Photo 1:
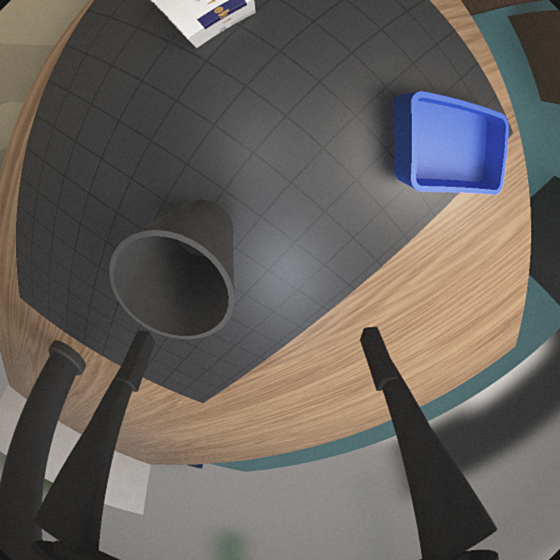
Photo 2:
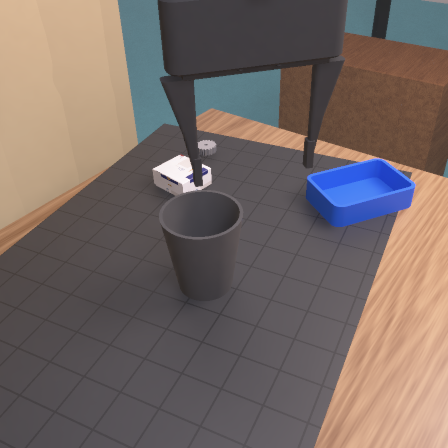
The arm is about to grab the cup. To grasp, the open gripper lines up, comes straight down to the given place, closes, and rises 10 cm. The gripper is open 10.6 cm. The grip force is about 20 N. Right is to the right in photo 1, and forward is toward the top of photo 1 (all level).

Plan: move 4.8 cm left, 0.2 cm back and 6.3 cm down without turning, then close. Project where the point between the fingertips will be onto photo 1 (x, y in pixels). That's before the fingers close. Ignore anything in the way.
(190, 271)

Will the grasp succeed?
Yes.

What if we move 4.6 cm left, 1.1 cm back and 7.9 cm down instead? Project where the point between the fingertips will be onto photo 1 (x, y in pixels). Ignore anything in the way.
(201, 269)

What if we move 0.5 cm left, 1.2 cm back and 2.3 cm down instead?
(248, 322)

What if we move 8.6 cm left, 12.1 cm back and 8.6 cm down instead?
(189, 350)

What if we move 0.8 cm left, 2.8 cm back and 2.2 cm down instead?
(245, 342)

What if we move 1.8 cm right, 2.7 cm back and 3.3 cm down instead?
(286, 326)

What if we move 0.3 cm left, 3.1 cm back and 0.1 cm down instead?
(252, 372)

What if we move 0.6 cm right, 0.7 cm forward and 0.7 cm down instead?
(265, 318)

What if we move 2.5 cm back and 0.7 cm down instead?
(257, 357)
